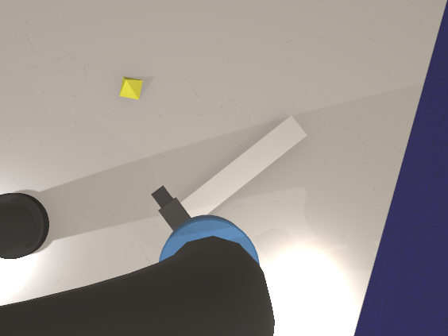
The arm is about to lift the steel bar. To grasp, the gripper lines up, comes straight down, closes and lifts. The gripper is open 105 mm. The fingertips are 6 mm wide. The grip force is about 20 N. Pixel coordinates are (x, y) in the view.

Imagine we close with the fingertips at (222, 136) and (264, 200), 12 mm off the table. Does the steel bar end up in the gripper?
Yes.
